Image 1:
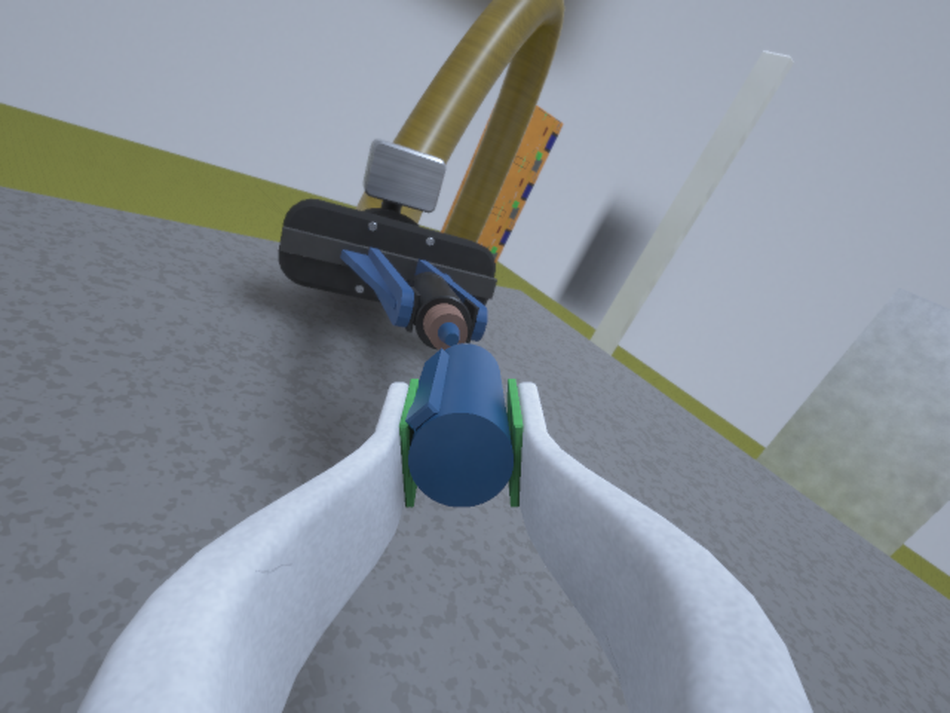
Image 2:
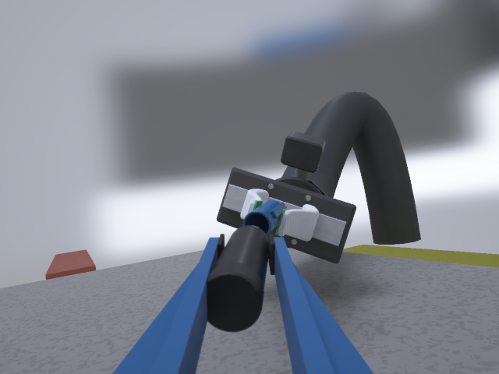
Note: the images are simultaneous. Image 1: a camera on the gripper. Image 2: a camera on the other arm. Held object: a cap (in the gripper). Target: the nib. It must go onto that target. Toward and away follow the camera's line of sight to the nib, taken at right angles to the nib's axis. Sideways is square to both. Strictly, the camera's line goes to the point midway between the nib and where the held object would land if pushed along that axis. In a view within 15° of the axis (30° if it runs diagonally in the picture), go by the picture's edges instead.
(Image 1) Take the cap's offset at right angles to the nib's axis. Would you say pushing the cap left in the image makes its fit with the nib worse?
Yes
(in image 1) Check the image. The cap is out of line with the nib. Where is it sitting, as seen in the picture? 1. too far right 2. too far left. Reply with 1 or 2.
2
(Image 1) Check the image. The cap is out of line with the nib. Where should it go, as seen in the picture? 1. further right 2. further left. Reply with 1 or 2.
1
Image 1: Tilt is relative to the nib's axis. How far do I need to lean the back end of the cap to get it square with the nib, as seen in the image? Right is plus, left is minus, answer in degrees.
9°
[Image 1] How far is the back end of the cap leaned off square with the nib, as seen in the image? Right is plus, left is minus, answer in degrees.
-9°
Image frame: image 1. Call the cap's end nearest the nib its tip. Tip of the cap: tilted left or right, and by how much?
Right by 9°
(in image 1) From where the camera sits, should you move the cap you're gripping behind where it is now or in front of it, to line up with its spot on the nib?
In front
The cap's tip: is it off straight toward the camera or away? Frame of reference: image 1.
Away, by 6°.
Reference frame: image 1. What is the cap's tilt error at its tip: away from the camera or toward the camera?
The tip is off by 6° away from the camera.
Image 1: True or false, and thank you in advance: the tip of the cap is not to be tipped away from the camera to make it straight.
True
